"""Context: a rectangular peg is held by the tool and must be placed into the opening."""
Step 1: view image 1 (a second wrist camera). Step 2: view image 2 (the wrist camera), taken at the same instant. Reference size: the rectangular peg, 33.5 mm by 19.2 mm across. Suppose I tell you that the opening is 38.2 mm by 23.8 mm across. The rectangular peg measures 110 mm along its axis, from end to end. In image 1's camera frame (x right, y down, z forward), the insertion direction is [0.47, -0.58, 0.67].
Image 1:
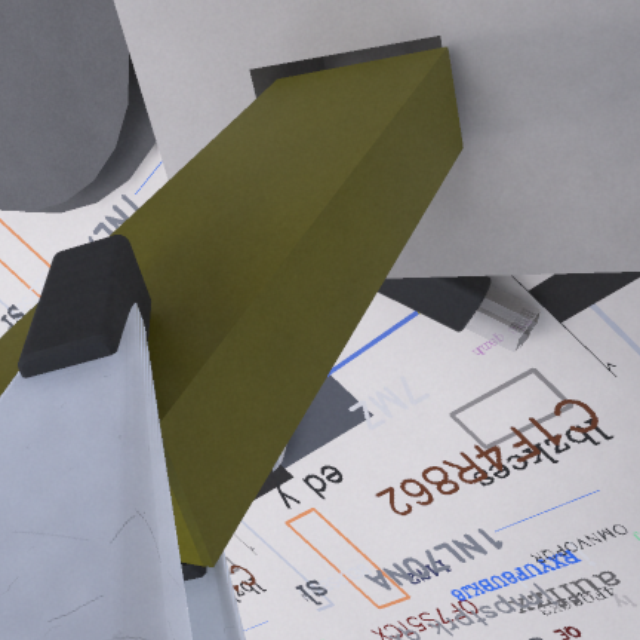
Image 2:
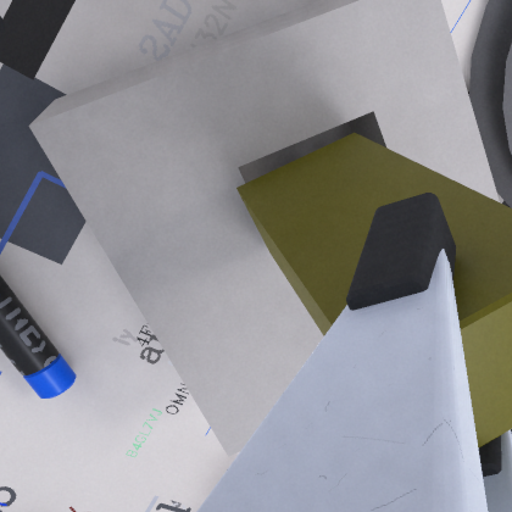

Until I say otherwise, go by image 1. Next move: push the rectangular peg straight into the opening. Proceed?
No. Shift the rectangular peg 4.2 mm to the left and 2.3 mm toward the bottom of the picture. Then push it straight in.
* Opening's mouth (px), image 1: [349, 112]
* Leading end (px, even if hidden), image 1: [368, 110]
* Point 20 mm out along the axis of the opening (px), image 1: [317, 154]
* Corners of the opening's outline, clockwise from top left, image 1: [249, 69], [440, 35], [455, 158], [274, 176]
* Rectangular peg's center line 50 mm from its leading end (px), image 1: [267, 233]
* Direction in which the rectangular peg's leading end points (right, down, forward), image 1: [0.50, -0.58, 0.65]
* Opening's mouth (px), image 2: [324, 180]
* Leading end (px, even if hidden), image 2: [311, 192]
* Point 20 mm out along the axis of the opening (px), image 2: [342, 197]
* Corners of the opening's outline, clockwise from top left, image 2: [237, 167], [373, 111], [402, 192], [276, 248]
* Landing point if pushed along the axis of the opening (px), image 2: [309, 190]
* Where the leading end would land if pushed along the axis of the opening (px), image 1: [372, 105]
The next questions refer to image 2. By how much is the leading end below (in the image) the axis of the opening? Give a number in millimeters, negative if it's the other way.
2.2
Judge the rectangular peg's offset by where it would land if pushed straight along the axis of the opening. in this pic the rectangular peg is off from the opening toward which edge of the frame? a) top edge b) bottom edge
b
